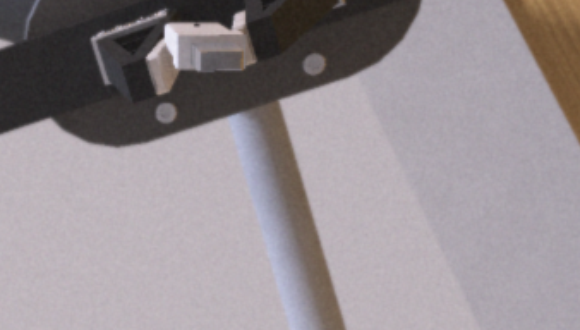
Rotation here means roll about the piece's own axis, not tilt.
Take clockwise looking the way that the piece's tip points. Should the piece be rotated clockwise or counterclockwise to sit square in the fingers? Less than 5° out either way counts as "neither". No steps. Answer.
Clockwise

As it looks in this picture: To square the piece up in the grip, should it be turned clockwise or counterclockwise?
Counterclockwise
